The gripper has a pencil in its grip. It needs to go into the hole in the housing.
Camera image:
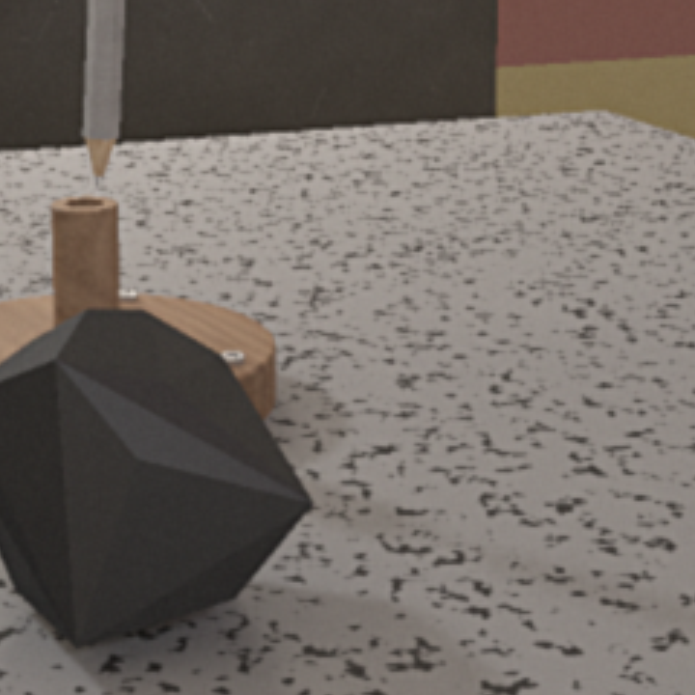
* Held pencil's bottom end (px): [98, 188]
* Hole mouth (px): [84, 203]
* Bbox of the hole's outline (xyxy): [64, 198, 104, 207]
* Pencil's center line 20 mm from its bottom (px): [101, 110]
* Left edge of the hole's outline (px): [64, 203]
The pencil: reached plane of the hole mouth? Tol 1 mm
No
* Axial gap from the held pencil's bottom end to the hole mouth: 4.5 mm
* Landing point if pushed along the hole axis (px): [98, 206]
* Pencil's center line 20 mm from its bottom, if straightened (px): [96, 111]
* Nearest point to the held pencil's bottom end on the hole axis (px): [84, 185]
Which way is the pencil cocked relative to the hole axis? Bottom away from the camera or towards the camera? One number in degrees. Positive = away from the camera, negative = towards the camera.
-1.0
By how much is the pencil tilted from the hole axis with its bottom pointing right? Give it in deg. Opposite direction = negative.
-3.6
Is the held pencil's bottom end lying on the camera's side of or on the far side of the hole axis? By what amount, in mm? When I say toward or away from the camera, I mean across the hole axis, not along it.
Can't tell exactly from this view: probably between 9.0 mm to the camera's side and 5.0 mm to the far side. I'd look again from closer, or from another side.
